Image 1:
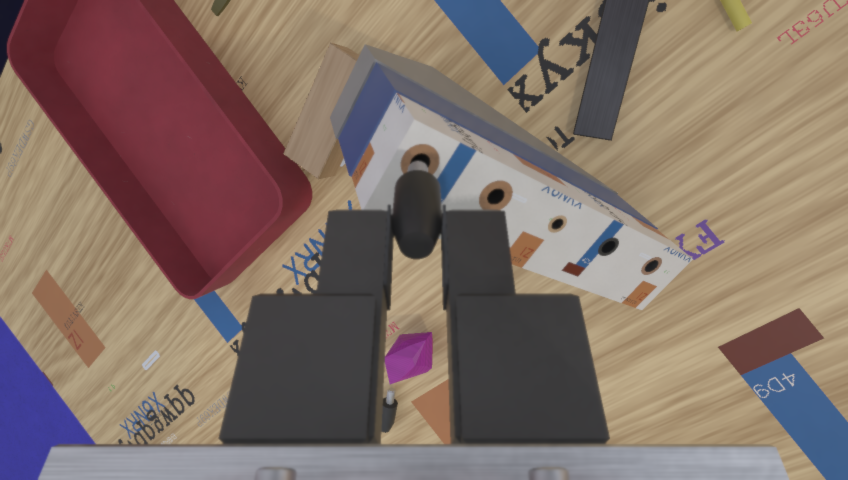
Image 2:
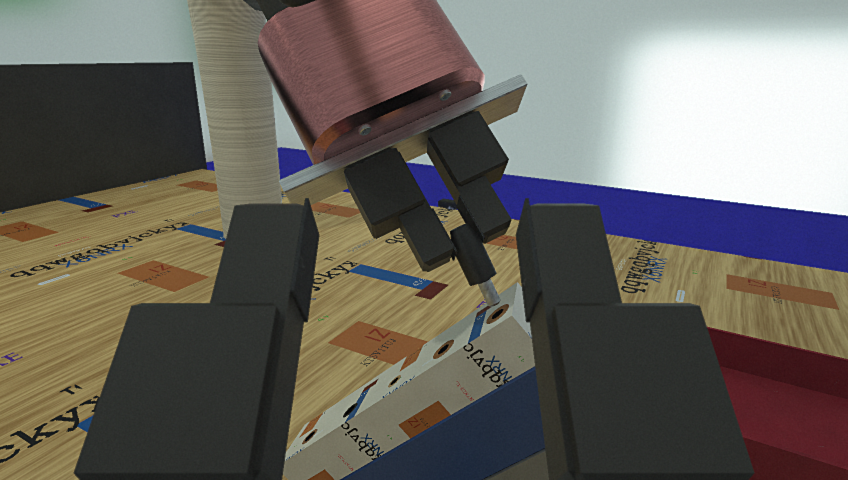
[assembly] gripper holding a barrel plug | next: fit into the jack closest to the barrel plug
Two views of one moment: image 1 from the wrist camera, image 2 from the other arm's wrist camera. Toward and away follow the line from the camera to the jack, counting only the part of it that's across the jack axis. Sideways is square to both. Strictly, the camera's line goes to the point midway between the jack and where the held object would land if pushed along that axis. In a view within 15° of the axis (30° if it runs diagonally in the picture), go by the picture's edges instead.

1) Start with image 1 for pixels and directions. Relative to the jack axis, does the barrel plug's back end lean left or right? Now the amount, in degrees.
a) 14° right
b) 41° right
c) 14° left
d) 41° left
c
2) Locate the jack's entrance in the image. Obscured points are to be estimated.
[420, 162]
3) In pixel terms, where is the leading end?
[417, 168]
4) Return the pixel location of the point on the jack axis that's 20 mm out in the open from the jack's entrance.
[441, 199]
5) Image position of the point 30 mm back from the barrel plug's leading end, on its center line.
[416, 236]
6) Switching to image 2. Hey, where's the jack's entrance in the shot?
[497, 313]
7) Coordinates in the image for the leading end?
[495, 304]
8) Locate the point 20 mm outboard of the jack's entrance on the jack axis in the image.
[465, 275]
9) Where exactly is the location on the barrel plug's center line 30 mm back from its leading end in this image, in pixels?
[462, 235]
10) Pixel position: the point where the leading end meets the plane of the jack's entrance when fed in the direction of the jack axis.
[500, 311]
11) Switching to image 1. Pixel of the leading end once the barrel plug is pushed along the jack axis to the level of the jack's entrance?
[414, 163]
